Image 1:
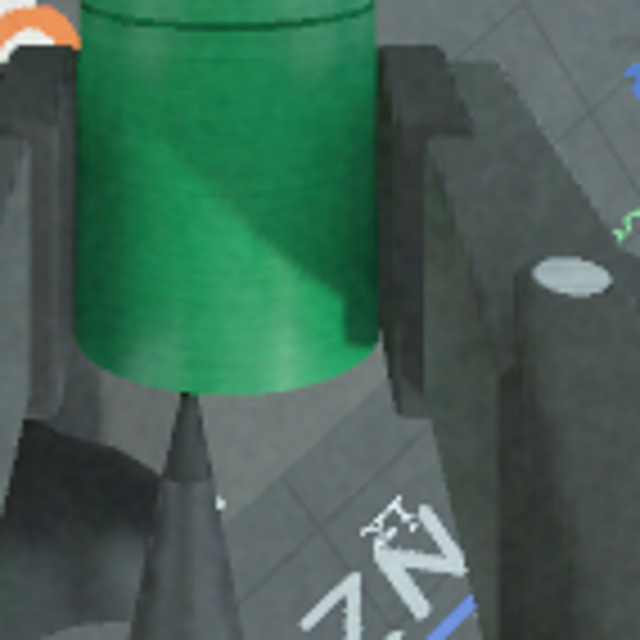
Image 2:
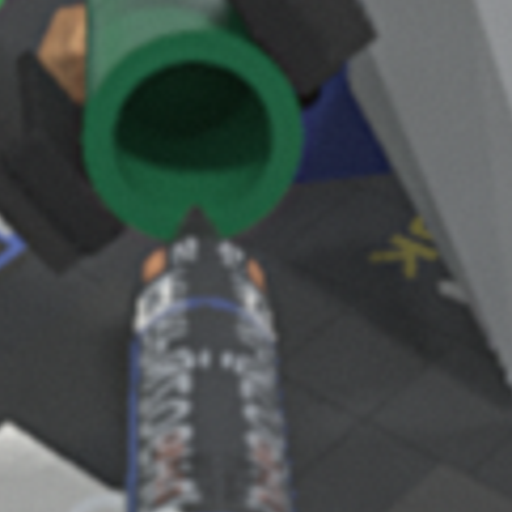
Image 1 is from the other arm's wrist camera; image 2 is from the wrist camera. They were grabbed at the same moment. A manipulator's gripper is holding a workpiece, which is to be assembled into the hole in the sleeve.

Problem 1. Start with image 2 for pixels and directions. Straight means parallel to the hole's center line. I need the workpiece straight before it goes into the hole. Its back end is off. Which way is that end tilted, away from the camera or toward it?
Toward the camera.
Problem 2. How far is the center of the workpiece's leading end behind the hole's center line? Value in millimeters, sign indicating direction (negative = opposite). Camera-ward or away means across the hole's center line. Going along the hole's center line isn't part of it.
5.6
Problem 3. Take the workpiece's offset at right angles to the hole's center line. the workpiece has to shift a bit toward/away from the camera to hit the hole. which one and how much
toward, 5.6 mm
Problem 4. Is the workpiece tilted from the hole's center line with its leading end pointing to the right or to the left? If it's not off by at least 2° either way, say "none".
none
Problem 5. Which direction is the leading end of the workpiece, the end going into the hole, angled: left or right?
right
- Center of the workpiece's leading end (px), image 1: (188, 394)
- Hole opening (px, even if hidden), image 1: (226, 326)
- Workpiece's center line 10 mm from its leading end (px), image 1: (187, 513)
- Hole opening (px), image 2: (192, 141)
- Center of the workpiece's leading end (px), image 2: (195, 210)
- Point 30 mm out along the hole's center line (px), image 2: (206, 246)
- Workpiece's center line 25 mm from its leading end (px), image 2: (199, 299)
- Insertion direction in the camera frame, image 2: [-0.05, -0.61, 0.79]
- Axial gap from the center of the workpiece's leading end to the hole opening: 7.7 mm
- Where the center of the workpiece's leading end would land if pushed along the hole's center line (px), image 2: (192, 185)
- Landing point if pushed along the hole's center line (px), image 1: (189, 306)
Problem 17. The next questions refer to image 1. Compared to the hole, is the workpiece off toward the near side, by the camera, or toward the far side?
Toward the far side, 4.5 mm.
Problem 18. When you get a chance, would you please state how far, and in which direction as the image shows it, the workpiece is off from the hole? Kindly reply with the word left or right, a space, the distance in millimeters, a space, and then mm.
left 3.4 mm
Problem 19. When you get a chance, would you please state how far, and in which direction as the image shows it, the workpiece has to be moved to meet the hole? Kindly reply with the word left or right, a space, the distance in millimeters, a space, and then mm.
right 3.4 mm
